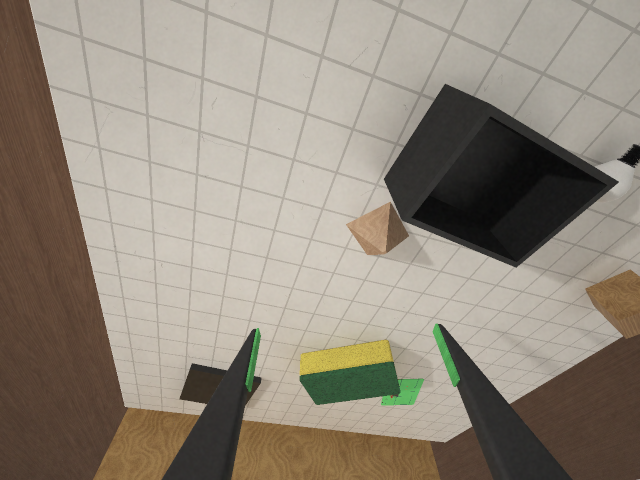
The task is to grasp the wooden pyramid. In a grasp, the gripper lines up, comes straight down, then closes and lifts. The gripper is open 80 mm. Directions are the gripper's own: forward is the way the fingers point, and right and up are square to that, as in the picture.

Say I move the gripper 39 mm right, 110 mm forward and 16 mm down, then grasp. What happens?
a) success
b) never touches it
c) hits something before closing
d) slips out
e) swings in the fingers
d
